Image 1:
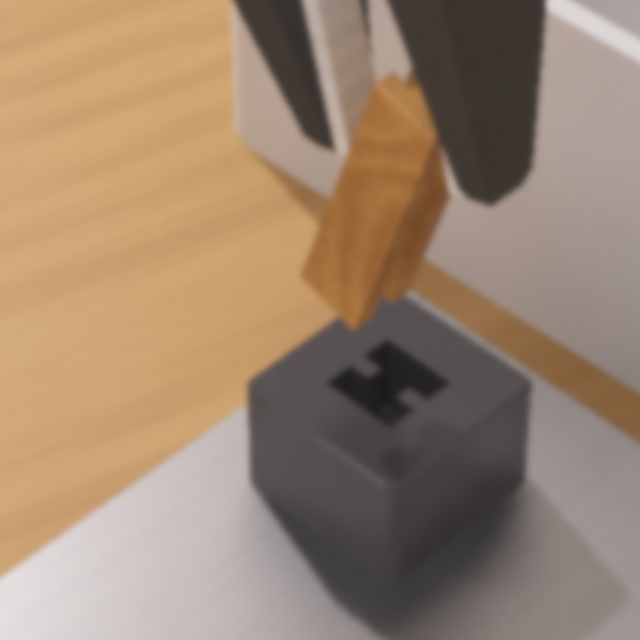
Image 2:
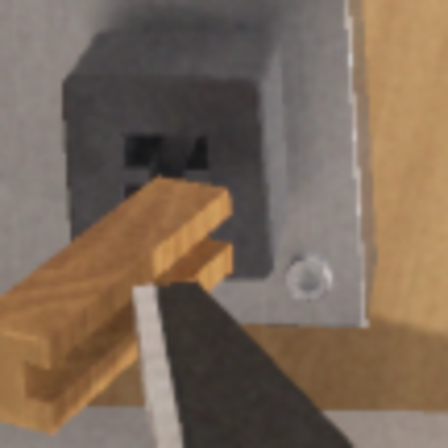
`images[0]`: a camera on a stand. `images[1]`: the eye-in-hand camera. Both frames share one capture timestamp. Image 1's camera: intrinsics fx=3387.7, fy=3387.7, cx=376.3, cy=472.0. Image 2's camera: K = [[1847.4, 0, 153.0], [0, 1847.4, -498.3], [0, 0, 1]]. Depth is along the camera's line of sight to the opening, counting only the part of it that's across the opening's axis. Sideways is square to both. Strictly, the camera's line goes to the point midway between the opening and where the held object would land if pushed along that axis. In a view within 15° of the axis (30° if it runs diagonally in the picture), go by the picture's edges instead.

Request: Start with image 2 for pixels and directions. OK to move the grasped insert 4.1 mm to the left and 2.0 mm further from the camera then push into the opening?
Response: Not yet. Swing the grasped insert's tail end 17° to the right and 8° nearer to the camera, pivoting on its tip. Then make that move, and push it straight in.
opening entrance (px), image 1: [389, 381]
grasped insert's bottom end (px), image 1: [354, 285]
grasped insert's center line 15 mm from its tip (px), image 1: [392, 193]
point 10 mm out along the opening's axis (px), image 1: [390, 303]
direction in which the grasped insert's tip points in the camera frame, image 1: [-0.23, 0.49, 0.84]
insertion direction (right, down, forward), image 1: [-0.01, 0.69, 0.73]
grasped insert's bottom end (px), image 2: [196, 221]
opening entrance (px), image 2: [165, 178]
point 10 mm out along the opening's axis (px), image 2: [145, 223]
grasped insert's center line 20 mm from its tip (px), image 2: [79, 319]
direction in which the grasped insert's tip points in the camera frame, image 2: [0.49, -0.05, 0.87]
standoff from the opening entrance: 9.3 mm
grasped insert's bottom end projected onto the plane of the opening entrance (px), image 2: [212, 179]
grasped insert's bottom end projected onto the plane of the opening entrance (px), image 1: [353, 357]
